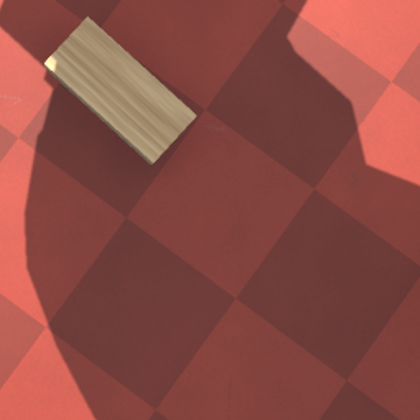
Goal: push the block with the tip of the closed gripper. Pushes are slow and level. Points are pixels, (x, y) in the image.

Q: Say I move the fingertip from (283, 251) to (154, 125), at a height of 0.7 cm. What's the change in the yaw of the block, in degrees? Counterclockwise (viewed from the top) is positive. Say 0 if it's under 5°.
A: 0
